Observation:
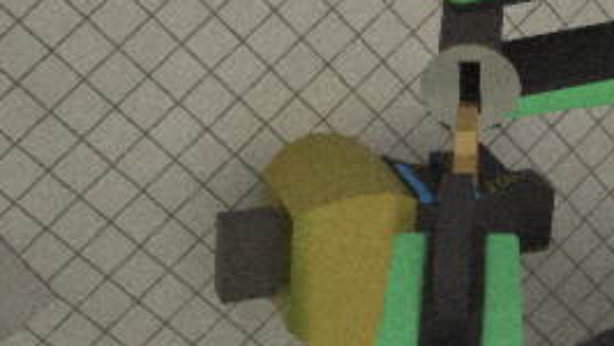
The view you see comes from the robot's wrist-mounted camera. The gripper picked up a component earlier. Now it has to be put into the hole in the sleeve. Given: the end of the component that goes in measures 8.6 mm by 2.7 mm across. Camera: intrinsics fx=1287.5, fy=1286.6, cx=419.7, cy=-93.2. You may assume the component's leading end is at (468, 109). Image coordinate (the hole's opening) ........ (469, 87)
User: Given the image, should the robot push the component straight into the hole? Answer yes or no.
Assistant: Yes. It's lined up and straight, so push it straight in.
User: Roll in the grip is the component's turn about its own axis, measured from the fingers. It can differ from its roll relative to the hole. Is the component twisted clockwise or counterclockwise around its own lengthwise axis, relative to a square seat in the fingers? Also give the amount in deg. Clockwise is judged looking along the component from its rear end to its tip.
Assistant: 0°
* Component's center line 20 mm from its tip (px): (463, 198)
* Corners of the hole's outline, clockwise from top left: (458, 61), (480, 61), (481, 114), (460, 113)
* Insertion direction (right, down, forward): [0.07, -0.42, 0.90]
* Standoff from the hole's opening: 5.5 mm
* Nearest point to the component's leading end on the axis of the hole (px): (468, 109)
